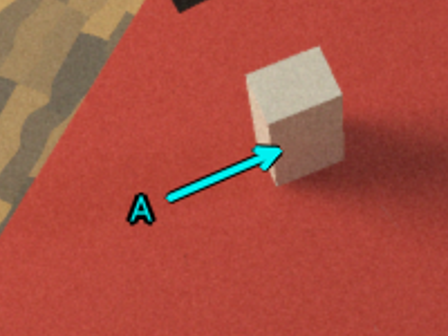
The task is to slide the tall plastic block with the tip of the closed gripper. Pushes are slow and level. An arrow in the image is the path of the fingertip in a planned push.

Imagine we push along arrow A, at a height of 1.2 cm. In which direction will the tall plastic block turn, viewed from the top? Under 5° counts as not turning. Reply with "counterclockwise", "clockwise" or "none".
none
